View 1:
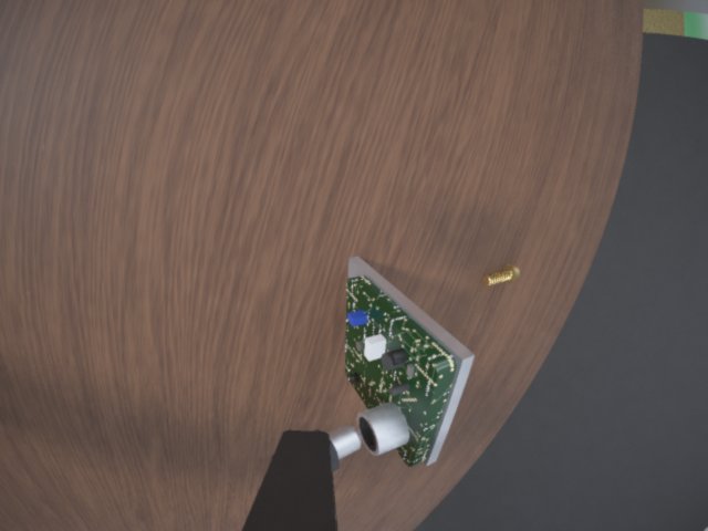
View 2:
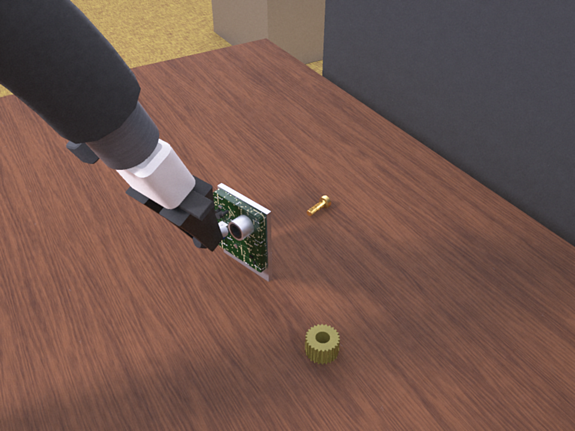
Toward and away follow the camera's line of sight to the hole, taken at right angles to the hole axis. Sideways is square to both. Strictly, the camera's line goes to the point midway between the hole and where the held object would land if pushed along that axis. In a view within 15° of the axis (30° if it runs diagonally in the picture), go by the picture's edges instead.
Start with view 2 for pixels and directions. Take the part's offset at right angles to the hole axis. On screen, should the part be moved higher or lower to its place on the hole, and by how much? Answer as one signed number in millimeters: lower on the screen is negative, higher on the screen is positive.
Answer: -7 mm
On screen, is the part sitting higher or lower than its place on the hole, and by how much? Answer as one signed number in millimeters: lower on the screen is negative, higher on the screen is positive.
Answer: +7 mm
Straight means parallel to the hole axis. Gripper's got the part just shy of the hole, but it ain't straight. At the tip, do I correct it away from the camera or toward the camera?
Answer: Toward
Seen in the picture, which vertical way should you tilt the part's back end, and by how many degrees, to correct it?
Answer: Down, 8.6°
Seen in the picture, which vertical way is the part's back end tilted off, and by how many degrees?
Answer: Up, 8.6°
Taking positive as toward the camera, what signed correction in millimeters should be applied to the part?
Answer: +3 mm
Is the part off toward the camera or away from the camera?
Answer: away from the camera
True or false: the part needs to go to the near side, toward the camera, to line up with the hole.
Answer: True
